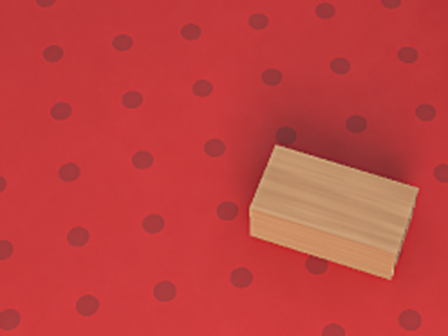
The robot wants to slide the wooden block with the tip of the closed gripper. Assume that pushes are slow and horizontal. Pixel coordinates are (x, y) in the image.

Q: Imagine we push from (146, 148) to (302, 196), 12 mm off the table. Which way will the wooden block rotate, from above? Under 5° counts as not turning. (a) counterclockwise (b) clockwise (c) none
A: c
